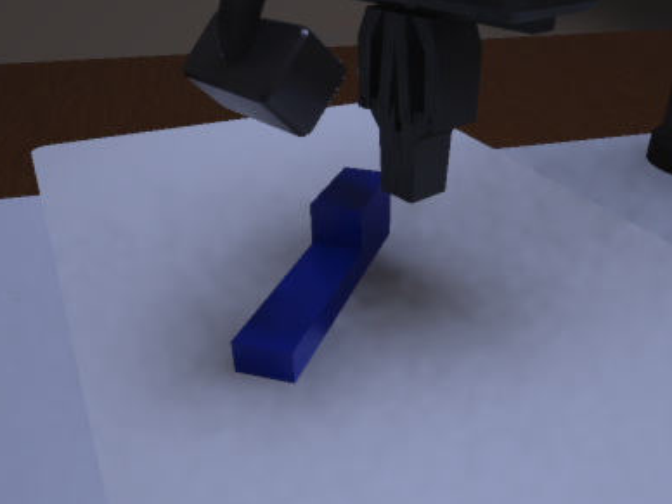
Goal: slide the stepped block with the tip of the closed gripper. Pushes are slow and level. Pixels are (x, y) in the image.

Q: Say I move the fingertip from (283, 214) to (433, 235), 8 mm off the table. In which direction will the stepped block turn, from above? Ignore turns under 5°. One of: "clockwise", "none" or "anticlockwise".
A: clockwise
